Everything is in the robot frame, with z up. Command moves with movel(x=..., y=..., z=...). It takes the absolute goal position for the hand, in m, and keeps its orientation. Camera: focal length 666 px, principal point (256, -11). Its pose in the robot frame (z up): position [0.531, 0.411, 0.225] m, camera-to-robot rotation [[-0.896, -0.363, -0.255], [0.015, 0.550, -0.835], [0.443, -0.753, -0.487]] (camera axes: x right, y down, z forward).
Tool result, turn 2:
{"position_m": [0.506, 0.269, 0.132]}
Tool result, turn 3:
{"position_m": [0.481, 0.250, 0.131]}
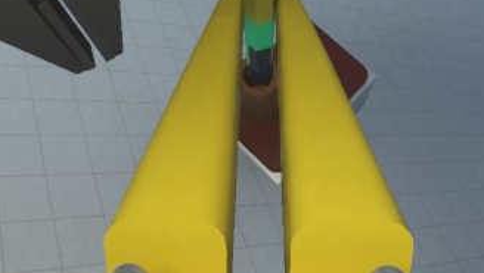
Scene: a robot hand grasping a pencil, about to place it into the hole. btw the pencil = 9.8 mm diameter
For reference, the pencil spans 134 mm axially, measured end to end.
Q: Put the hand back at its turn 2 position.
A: movel(x=0.506, y=0.269, z=0.132)

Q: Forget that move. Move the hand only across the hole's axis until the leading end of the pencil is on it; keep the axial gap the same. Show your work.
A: Now at [0.481, 0.250, 0.131]
Move by [0.000, 0.001, -0.001]
x: 0.481 + 0.000 = 0.481
y: 0.250 + 0.001 = 0.251
z: 0.131 - 0.001 = 0.130
So: movel(x=0.481, y=0.251, z=0.130)
